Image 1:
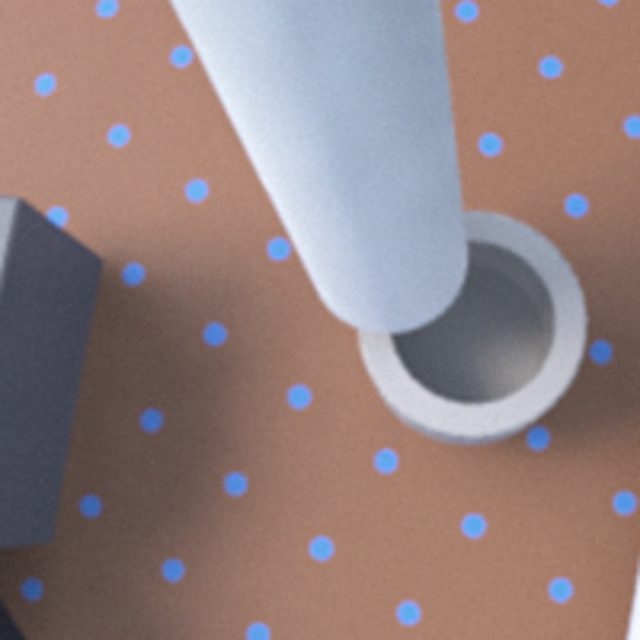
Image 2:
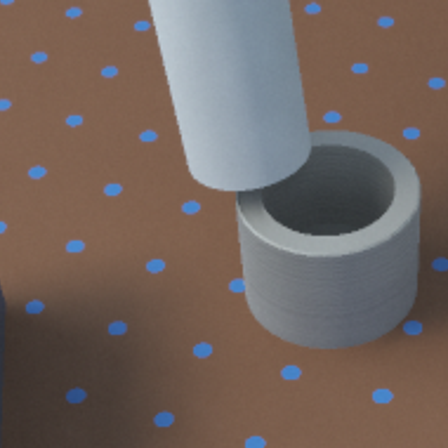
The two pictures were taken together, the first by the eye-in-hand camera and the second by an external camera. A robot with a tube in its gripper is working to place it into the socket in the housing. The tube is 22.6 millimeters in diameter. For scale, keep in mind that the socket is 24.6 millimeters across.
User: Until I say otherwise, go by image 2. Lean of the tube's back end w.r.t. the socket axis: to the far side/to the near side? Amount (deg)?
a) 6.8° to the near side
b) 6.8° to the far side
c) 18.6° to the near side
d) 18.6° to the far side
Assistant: b
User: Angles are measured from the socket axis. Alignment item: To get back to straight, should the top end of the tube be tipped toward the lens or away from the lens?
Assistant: The top end should be tipped 6.8° toward the lens.
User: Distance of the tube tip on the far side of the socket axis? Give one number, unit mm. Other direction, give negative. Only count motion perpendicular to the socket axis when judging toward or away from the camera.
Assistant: 6
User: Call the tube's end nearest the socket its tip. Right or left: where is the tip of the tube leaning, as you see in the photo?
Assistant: right
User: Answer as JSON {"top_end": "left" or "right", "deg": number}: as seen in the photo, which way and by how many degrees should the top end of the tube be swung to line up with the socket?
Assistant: {"top_end": "right", "deg": 5.3}
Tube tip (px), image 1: (389, 258)
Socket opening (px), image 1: (472, 321)
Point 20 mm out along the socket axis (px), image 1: (477, 298)
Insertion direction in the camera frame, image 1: [0.01, 0.02, 1.00]
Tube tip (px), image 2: (249, 154)
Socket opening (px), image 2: (327, 189)
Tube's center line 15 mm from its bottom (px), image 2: (234, 77)
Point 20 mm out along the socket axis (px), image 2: (324, 95)
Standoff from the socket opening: 4 mm
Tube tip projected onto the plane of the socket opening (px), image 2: (251, 173)
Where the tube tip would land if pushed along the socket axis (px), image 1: (390, 264)
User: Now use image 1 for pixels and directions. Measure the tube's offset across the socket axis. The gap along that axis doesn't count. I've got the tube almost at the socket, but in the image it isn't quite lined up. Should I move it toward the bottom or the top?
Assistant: bottom
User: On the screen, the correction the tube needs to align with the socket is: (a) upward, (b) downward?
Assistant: (b) downward
